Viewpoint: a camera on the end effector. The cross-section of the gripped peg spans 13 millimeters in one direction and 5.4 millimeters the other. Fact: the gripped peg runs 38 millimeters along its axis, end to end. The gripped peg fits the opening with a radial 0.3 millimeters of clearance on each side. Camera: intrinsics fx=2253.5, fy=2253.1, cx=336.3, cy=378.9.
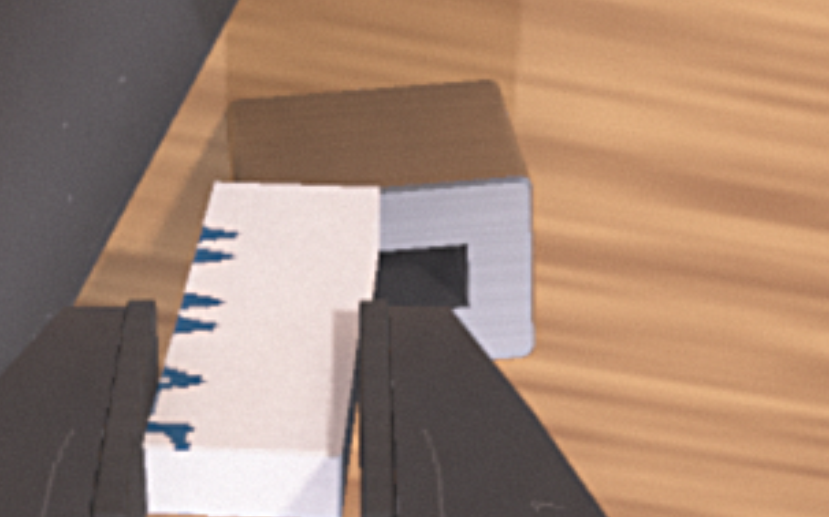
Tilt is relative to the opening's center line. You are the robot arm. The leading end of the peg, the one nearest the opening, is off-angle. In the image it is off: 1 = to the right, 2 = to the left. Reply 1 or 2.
1
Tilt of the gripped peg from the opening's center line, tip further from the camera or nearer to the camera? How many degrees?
0°
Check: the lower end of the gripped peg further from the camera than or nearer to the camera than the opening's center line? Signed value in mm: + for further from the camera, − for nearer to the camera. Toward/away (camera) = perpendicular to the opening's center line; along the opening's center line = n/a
-10
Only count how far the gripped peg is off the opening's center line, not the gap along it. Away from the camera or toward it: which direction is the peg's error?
Toward the camera.
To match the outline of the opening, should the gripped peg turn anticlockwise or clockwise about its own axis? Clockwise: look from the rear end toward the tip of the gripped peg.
Anticlockwise
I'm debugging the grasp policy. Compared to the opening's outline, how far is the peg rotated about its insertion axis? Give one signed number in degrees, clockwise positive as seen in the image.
3°
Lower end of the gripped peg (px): (297,214)
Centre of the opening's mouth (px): (387,282)
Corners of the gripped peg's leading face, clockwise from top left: (215,180), (379,186), (378,246), (217,241)
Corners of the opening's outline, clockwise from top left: (304,257), (468,243), (469,307), (308,320)
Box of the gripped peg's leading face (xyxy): [215, 180, 379, 246]
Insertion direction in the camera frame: [-0.07, -0.50, 0.86]
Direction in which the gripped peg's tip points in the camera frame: [0.08, -0.52, 0.85]
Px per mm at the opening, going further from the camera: 10.6
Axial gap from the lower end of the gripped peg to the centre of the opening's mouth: 4 mm
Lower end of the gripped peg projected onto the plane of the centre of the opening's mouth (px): (294,190)
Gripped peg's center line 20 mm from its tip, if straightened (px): (312,335)
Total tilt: 9°
